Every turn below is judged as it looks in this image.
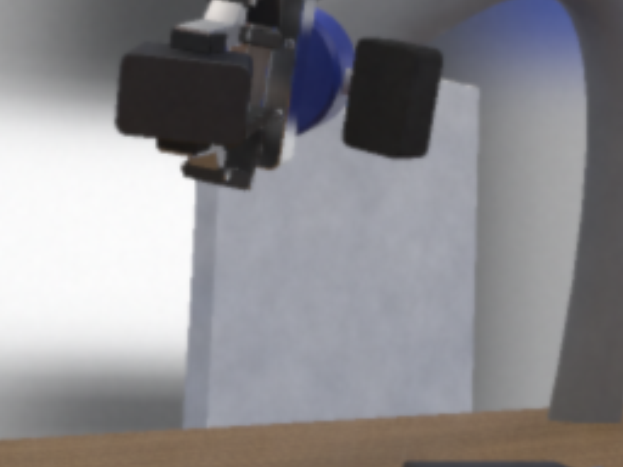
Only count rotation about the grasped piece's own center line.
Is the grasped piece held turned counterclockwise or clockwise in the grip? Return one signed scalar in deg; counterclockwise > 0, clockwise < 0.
2
